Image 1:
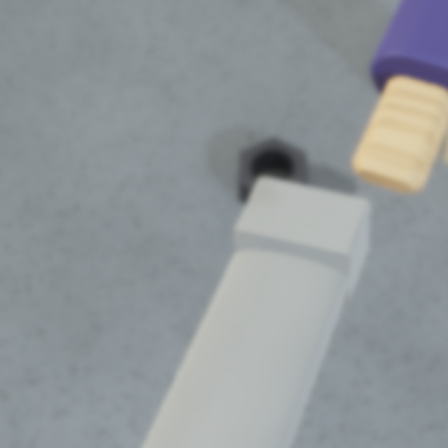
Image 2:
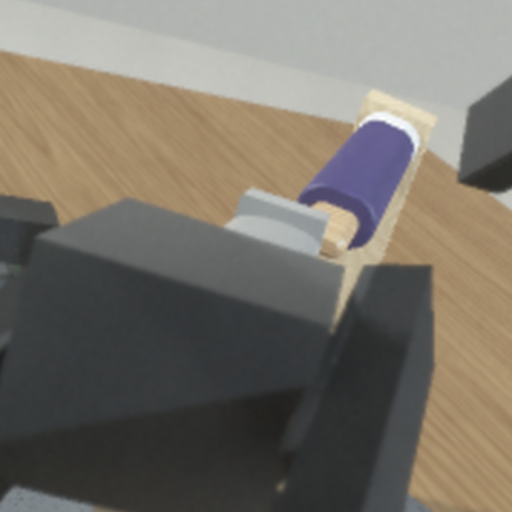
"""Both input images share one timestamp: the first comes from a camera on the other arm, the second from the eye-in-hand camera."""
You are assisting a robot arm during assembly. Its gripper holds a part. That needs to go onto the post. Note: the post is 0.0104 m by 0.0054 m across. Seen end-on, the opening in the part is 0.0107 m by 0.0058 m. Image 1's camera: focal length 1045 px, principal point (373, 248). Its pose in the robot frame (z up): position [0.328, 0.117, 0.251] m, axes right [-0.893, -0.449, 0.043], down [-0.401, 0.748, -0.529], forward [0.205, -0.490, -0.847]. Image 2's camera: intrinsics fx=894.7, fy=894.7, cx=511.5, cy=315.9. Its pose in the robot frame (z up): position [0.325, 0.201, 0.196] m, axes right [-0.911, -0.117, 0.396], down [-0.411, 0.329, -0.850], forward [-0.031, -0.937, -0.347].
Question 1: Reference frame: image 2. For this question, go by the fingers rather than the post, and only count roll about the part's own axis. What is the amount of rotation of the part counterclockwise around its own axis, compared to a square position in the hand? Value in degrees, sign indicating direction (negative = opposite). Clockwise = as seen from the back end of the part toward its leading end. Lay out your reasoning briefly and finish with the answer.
Across its leading end, its midline runs from (242, 212) to (323, 239)
Square in the fingers, that would run from (240, 226) to (325, 225)
So it's rolled about 19° clockwise
=> -19
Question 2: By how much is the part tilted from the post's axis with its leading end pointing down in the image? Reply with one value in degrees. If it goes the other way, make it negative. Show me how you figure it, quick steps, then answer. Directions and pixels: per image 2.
Leading end at (283, 226)
50 mm back along its center line: (239, 285)
If it were straight, that would be at (188, 338)
The difference has a component of 50.6 px up in the image
At about 7.47 px/mm, that's 50.6 / 7.47 = 6.8 mm
Its back end leans asin(6.8 / 50) = 8° that way, so its leading end points down in the image
=> 8
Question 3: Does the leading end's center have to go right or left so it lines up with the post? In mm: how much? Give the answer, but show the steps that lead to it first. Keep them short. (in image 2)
Leading end at (283, 226), post at (318, 242)
Gap along the axis ≈ 11.6 mm
Pushed straight on, it lands at (297, 208)
Its miss has a component of 17.7 px left
Scale that way ≈ 5.22 px/mm
Offset = 17.7 / 5.22 = 3.4 mm
=> 3.4 mm right
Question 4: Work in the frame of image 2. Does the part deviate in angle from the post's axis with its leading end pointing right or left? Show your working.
Leading end at (283, 226)
50 mm back along its center line: (239, 285)
If it were straight, that would be at (188, 338)
The difference has a component of 55.8 px right
At about 7.98 px/mm, that's 55.8 / 7.98 = 7.0 mm
Its back end leans asin(7.0 / 50) = 8° that way, so its leading end points left
=> Left
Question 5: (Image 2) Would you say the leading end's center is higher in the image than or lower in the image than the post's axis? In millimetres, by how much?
6.8 mm higher
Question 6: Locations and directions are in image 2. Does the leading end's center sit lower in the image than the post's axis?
No
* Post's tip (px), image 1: (384, 181)
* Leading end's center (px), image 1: (315, 213)
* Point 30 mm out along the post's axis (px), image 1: (304, 365)
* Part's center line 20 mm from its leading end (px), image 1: (265, 330)
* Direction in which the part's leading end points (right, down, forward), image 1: [0.25, -0.70, 0.66]
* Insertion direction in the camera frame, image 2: [0.00, -0.38, 0.93]
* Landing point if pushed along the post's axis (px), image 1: (346, 147)
